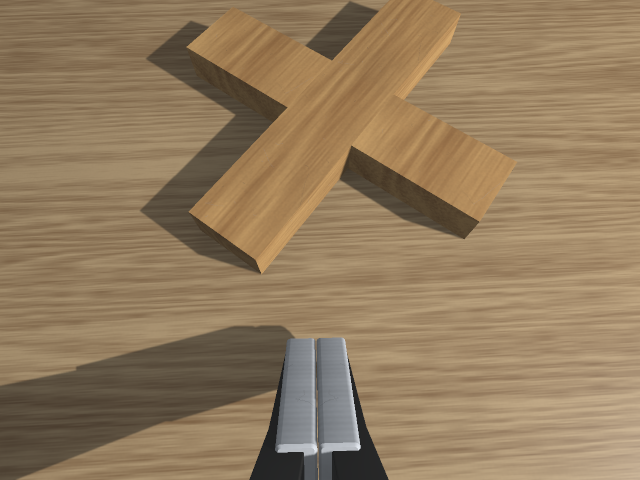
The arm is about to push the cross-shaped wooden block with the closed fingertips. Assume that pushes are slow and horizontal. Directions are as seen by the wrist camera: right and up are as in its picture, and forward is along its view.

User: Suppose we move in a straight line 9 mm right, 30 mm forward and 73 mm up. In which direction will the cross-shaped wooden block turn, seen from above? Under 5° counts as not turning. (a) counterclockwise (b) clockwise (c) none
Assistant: c
